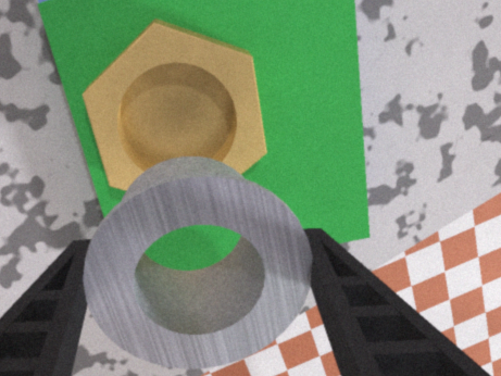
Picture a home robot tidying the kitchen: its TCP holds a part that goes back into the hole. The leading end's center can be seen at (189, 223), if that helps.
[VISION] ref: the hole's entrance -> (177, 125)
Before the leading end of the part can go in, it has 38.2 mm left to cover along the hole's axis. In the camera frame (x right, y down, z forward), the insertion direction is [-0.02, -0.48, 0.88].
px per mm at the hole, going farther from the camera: 3.5
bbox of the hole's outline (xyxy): [117, 62, 236, 181]
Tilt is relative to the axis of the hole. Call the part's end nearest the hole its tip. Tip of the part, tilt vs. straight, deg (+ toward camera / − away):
3.3°
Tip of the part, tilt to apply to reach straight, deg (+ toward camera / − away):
-3.3°
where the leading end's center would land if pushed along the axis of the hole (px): (186, 168)
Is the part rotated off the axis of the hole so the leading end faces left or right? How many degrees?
3.4 degrees left
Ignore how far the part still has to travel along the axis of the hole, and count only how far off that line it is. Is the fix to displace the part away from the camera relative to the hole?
No
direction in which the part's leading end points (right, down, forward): [-0.08, -0.53, 0.85]
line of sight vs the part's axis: 28.5 degrees
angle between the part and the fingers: 4.2 degrees
